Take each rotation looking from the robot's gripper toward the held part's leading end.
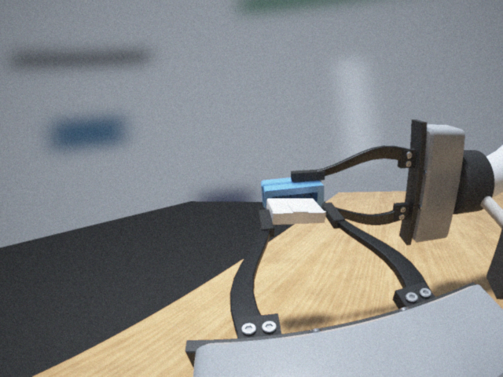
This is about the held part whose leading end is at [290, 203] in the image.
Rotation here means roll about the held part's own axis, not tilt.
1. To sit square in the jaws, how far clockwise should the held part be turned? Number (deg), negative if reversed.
-8
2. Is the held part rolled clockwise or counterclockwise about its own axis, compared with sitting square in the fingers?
Clockwise
